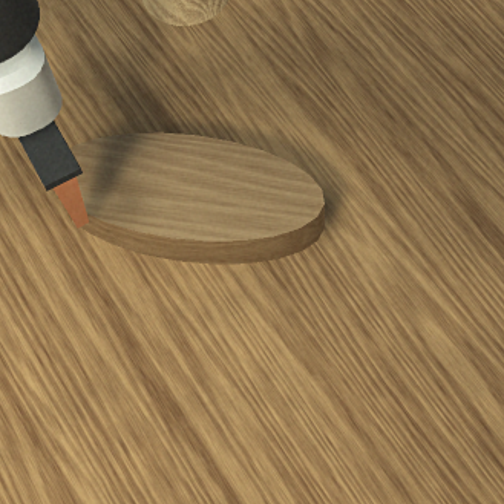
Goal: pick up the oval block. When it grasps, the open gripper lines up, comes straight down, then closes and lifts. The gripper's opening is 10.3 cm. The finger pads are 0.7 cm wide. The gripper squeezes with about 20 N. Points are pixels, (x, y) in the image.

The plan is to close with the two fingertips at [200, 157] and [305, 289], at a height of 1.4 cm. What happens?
A finger hits the oval block on the way in.
